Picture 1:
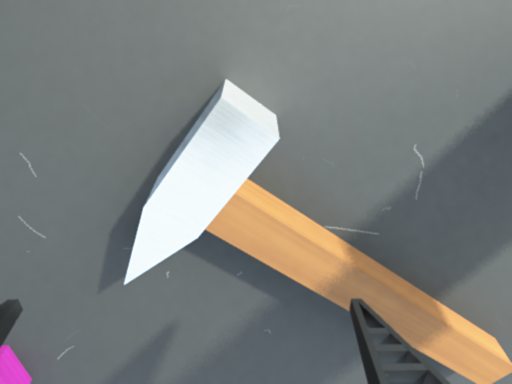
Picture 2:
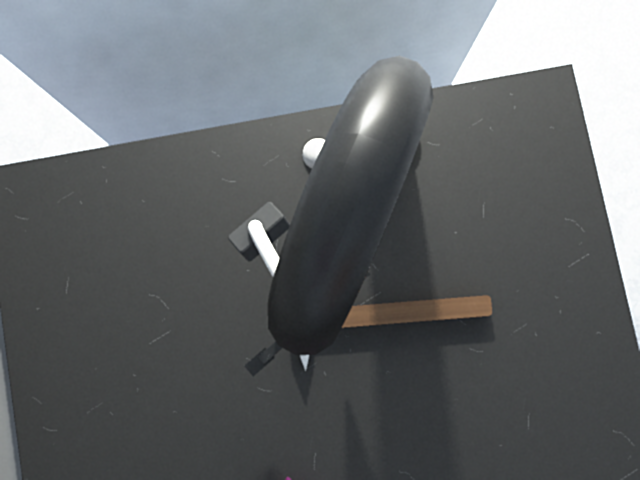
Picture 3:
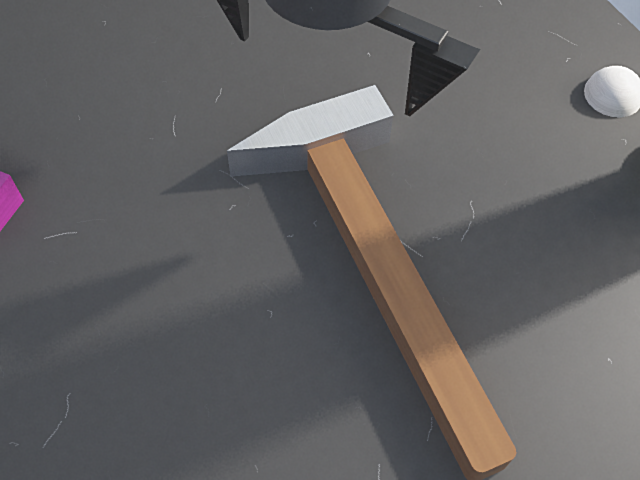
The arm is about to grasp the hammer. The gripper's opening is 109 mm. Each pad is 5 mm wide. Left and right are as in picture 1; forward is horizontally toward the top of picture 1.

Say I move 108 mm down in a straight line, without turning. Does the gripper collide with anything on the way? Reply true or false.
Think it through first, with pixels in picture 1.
Path of the gripper's tip: [185, 304] to [215, 160]
Height above the table: 83 mm to -26 mm
After 83 mm, a finger hits the table at [318, 178].
Answer: true
